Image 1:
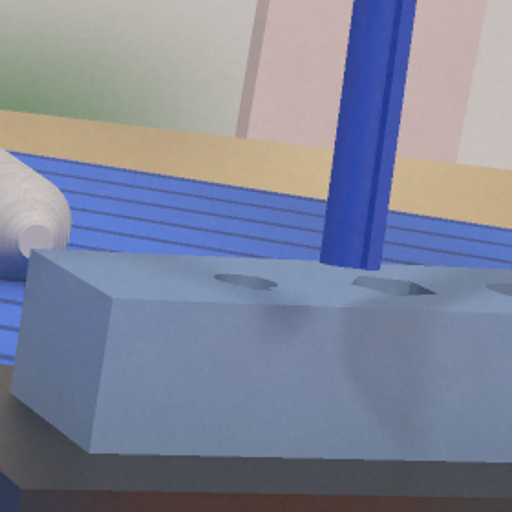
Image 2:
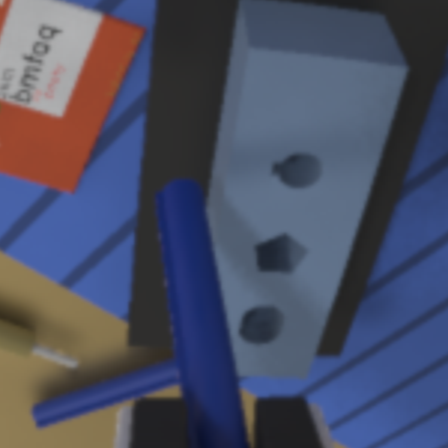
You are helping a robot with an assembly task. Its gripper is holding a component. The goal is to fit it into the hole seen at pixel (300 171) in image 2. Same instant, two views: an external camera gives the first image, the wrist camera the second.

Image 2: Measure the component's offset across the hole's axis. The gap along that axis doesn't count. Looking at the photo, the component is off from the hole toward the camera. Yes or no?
Yes
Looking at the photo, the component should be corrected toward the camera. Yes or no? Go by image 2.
No
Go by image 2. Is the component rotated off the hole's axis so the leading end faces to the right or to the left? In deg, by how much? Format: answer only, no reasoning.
left, 4.9°
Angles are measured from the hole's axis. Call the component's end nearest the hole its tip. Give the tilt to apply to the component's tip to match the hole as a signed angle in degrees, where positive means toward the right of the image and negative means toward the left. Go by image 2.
+4.9°
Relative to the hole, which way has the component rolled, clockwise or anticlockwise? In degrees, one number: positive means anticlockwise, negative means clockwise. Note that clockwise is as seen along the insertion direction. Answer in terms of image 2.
5.6
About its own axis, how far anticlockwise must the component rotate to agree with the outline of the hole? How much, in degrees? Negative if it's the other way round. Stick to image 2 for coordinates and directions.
-5.6
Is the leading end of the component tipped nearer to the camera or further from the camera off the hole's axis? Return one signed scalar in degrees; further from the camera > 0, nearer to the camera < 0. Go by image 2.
-1.0
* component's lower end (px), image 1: [349, 264]
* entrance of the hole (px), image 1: [245, 280]
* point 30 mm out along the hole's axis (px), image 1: [278, 91]
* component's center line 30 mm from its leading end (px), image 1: [377, 59]
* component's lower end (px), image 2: [182, 194]
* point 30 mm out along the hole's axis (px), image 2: [318, 264]
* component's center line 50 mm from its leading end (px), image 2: [212, 379]
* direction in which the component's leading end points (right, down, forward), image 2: [-0.10, -0.77, 0.63]
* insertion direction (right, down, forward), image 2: [-0.01, -0.77, 0.64]
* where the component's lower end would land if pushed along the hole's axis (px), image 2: [181, 169]
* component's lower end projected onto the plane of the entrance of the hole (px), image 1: [339, 322]
